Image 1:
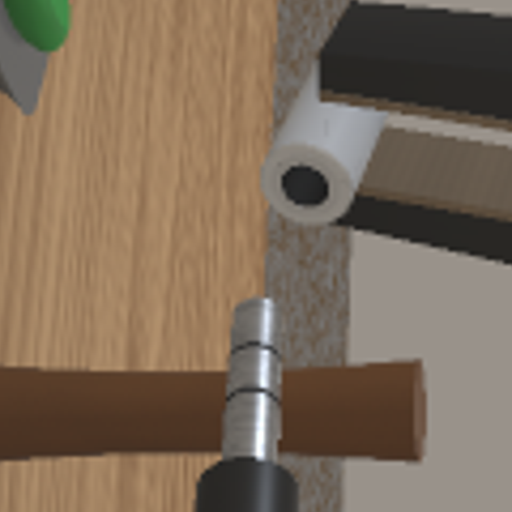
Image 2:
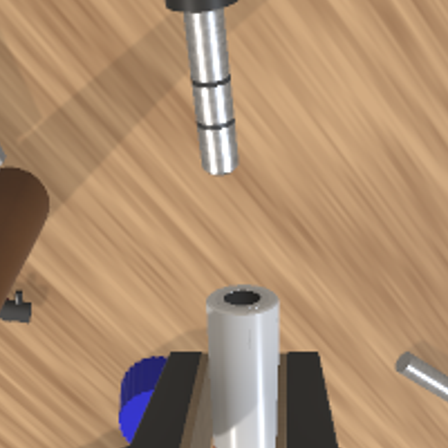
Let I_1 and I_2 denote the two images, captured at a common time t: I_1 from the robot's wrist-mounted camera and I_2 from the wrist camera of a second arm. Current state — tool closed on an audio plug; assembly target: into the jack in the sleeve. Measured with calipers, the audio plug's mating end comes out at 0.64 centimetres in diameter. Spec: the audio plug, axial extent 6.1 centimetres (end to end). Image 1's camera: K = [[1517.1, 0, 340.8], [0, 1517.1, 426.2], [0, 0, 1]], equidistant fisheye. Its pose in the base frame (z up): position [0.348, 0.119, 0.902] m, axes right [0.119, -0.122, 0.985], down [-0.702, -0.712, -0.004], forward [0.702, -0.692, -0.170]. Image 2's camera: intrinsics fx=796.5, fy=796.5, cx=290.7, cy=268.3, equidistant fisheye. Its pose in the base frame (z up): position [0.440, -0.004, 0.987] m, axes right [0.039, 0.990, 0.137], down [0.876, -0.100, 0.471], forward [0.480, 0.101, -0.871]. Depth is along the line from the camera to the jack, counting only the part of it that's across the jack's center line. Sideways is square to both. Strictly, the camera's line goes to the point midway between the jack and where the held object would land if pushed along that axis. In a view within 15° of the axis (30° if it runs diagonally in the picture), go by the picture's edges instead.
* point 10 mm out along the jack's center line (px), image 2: (240, 246)
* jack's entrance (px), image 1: (305, 186)
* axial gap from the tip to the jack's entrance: 24 mm
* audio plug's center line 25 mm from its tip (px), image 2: (205, 31)
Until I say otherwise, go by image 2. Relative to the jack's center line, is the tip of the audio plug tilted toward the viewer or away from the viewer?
away
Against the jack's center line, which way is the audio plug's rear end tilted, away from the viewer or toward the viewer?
toward
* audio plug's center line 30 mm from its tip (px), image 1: (247, 491)
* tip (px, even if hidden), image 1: (258, 311)
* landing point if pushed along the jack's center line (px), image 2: (225, 298)
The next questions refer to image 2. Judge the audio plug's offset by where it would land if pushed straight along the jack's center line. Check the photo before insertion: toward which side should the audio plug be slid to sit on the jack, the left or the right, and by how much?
The right, 3 mm
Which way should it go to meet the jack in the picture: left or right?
Right
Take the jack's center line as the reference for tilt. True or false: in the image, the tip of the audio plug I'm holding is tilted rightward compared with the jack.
True
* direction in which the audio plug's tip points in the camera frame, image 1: [0.00, -0.72, 0.69]
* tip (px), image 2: (221, 169)
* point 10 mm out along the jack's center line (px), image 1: (285, 227)
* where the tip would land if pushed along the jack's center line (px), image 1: (306, 205)
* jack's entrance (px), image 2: (242, 298)
